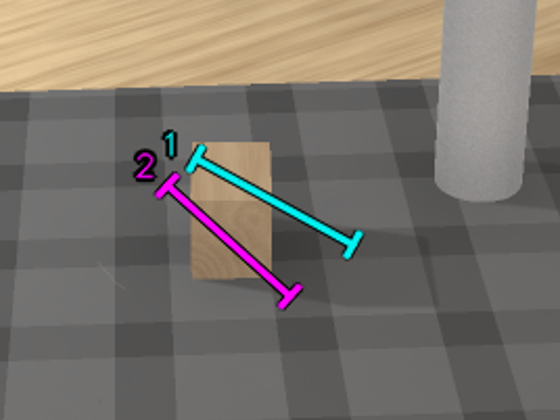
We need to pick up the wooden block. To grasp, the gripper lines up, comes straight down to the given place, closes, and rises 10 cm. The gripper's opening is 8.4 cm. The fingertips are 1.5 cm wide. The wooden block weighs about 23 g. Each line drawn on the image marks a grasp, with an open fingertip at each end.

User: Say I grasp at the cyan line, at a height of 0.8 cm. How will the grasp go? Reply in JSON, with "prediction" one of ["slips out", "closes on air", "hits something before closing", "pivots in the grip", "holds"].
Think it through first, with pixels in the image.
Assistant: Open fingertips: [195, 158] and [352, 244]
Way in: clear.
The fingers overlap it by 2.5 cm from their tips.
They meet a corner or a slope.
That's too steep for friction to hold.
Answer: {"prediction": "slips out"}
